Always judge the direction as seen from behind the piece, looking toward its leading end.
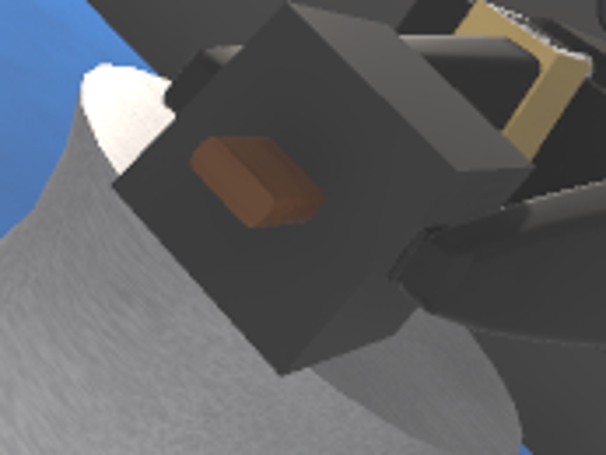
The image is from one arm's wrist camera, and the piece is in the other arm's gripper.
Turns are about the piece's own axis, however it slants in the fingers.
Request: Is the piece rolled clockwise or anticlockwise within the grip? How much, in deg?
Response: Anticlockwise, 8°
